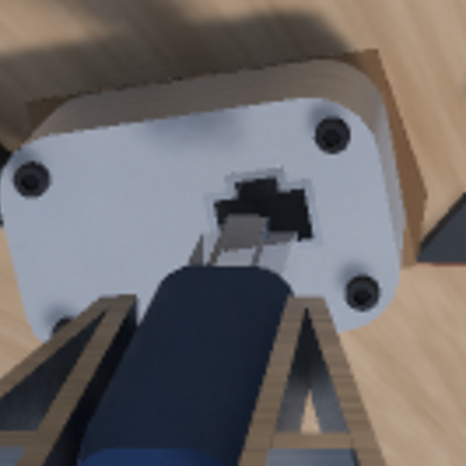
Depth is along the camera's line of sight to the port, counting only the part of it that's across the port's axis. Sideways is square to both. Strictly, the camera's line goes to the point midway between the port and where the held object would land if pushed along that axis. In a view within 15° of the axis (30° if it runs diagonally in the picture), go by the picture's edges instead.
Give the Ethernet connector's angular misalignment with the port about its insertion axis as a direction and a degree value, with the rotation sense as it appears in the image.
clockwise 9 deg
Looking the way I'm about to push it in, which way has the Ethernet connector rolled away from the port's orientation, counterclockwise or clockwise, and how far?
Clockwise, 9°.
